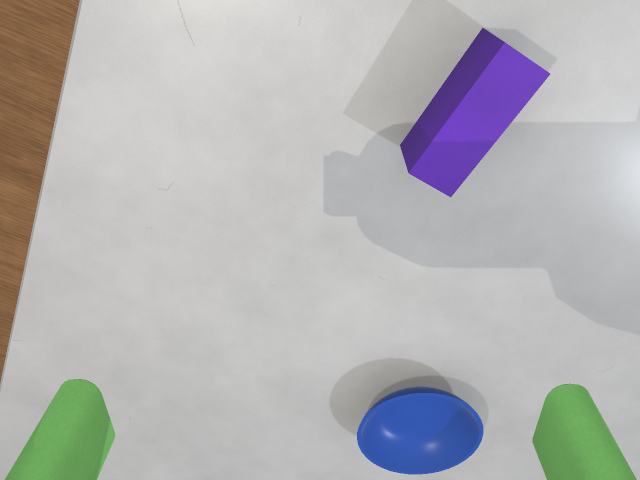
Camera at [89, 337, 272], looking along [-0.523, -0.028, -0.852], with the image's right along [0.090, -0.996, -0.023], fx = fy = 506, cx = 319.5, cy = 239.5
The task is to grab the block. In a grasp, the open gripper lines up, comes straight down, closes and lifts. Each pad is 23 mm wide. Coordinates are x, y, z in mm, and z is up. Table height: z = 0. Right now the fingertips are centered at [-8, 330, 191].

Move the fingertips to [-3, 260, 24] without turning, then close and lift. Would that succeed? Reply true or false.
true

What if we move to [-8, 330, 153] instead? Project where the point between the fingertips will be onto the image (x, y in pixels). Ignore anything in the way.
[324, 310]

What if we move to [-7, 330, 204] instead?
[320, 458]

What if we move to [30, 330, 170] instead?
[338, 230]

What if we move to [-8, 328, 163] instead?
[330, 332]

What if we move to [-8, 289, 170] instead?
[471, 361]

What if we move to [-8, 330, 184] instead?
[322, 388]

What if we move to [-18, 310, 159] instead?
[385, 353]
